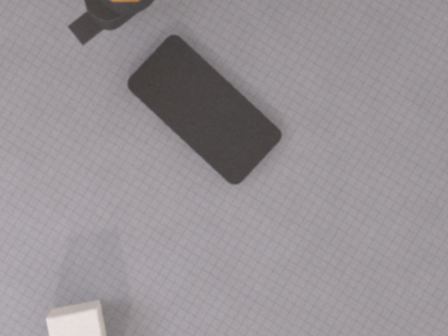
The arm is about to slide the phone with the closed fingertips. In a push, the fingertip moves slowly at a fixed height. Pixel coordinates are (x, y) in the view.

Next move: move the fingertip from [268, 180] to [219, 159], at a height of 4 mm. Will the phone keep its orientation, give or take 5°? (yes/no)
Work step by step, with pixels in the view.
In the view, it goes mostly left.
The center of mass is at [203, 109].
The push's line passes below the center of mass.
Pushing left, below the center of mass, turns it clockwise.
Answer: no
